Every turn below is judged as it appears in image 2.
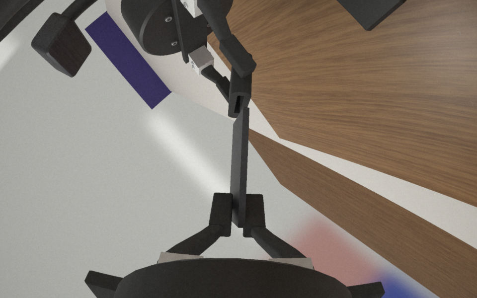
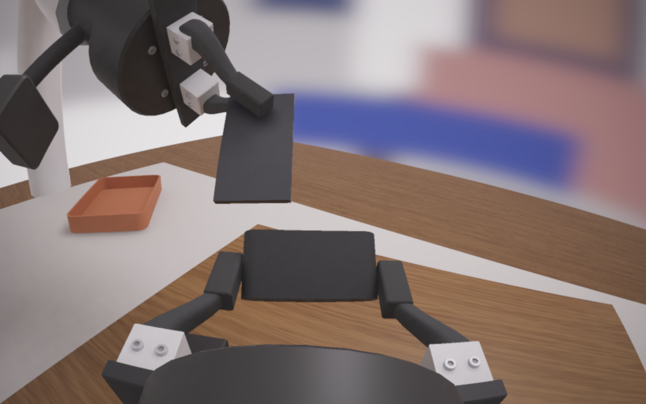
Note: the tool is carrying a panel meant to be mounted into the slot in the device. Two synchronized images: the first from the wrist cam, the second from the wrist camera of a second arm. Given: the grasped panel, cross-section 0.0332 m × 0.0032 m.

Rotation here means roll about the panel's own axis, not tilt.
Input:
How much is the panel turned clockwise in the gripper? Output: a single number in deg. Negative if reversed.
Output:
-10
